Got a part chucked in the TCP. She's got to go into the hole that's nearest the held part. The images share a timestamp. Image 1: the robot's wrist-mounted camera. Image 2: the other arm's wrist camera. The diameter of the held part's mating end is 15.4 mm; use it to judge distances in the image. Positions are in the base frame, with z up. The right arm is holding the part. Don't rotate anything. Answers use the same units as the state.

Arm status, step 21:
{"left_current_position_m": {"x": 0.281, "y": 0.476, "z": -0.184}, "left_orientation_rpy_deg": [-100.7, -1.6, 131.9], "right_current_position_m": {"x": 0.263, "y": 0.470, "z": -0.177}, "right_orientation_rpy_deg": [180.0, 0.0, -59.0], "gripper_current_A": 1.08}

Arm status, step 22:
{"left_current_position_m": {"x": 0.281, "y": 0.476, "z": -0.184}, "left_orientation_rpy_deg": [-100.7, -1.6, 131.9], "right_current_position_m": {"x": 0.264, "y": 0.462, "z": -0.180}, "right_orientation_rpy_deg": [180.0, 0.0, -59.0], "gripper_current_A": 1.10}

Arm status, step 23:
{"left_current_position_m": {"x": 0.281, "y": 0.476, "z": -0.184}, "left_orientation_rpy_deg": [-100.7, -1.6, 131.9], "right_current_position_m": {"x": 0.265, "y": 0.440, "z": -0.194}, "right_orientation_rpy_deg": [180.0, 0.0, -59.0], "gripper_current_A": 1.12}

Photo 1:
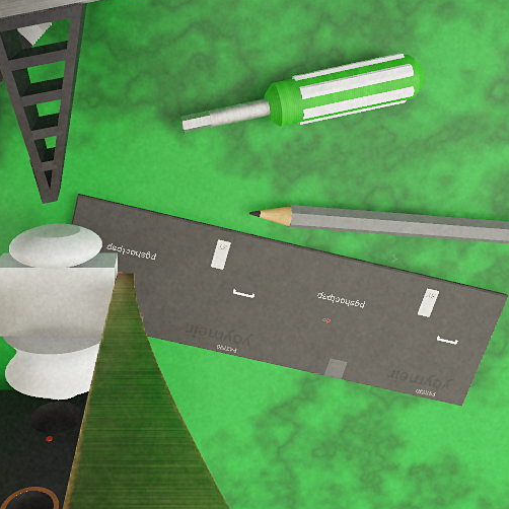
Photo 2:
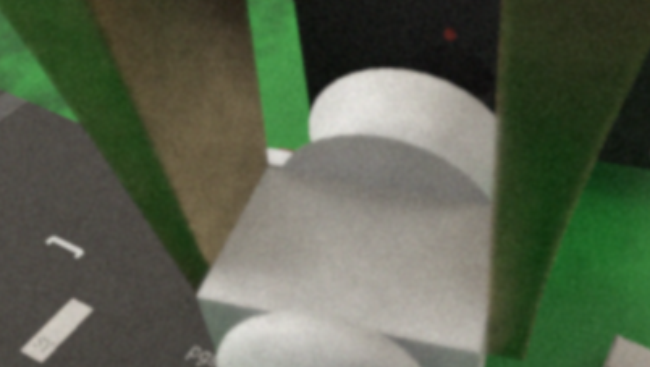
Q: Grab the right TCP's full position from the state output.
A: {"x": 0.265, "y": 0.440, "z": -0.194}
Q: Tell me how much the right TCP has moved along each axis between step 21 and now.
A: {"x": 0.002, "y": -0.030, "z": -0.017}
